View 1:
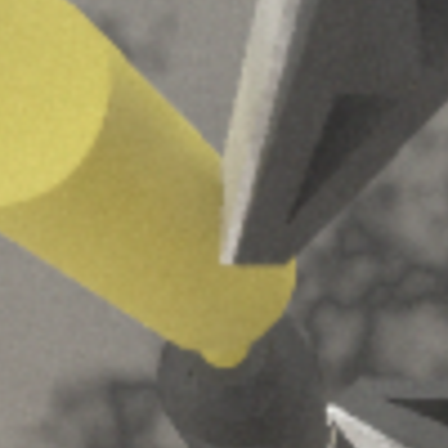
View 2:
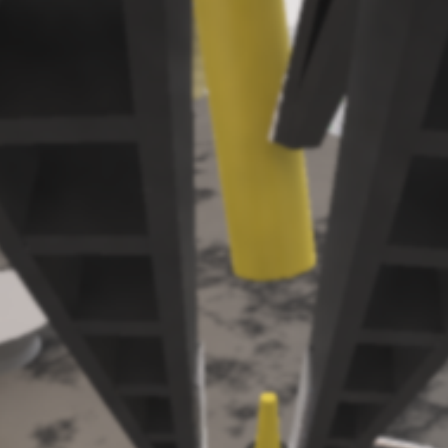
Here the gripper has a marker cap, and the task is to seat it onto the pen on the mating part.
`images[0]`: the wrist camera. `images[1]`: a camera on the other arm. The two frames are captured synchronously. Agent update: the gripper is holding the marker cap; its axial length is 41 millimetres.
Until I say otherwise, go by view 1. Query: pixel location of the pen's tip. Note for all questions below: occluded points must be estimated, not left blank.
[214, 317]
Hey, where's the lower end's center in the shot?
[215, 270]
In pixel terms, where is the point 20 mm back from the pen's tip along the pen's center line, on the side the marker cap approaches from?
[190, 258]
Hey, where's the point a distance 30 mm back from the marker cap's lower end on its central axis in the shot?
[70, 152]
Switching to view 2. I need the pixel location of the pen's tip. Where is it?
[268, 397]
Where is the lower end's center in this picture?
[274, 267]
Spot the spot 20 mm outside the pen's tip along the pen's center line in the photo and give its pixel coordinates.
[270, 273]
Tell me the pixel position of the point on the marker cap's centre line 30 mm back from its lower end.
[244, 39]
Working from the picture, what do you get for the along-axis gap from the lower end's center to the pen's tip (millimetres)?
22 mm
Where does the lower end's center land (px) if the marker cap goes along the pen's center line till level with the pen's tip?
[272, 405]
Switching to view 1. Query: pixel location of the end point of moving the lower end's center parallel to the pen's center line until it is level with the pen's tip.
[238, 334]
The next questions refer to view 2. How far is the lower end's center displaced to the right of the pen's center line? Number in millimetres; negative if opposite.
1
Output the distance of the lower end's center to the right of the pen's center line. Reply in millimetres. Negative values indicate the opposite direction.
1
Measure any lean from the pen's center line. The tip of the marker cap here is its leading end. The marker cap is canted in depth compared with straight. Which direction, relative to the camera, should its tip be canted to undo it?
Away from the camera
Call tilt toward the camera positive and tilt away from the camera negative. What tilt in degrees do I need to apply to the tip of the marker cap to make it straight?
-6°
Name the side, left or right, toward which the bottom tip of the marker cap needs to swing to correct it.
left
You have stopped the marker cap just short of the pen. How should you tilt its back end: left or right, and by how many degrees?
Right, 8°
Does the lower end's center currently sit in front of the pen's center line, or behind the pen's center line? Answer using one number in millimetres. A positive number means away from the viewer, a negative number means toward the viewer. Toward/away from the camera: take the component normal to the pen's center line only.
-2
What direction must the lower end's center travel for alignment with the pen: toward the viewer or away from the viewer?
Away
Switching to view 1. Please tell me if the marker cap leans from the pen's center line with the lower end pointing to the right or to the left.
Right
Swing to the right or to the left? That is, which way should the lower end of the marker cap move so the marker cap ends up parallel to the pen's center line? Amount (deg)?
Left, 10°
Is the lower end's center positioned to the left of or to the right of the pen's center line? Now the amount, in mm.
Right, 2 mm
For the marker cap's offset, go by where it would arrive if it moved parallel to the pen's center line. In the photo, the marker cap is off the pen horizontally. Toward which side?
The right side
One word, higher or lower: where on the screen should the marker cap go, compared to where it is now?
higher
